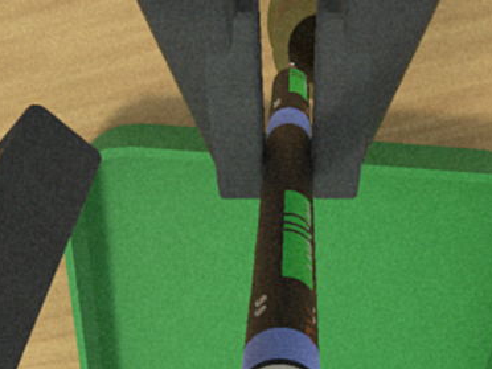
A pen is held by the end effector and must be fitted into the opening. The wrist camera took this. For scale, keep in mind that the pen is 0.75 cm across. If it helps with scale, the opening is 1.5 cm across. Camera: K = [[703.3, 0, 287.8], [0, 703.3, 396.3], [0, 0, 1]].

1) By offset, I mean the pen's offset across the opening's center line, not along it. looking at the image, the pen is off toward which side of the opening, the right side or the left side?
the left side
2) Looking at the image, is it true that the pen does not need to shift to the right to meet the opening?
No
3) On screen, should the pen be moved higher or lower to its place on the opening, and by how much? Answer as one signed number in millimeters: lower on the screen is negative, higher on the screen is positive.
+1.3 mm
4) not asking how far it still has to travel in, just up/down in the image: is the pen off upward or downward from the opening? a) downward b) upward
a
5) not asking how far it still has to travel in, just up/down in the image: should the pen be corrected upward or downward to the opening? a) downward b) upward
b
